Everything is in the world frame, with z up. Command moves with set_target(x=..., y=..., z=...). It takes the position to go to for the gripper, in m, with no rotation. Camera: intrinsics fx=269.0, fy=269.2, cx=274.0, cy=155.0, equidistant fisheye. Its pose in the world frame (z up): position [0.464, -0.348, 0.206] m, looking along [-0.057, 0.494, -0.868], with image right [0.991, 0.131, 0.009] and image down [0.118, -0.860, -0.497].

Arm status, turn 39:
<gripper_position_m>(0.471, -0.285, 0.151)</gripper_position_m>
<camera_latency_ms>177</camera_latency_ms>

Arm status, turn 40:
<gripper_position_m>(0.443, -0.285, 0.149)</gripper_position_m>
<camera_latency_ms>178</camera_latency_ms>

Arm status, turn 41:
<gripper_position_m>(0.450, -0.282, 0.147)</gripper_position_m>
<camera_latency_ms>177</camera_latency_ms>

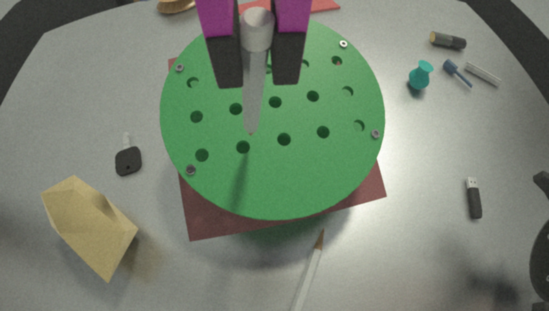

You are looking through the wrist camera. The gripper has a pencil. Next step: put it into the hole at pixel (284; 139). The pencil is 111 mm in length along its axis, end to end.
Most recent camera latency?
177 ms

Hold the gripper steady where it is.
set_target(x=0.450, y=-0.282, z=0.147)

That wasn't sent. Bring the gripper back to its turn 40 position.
set_target(x=0.443, y=-0.285, z=0.149)
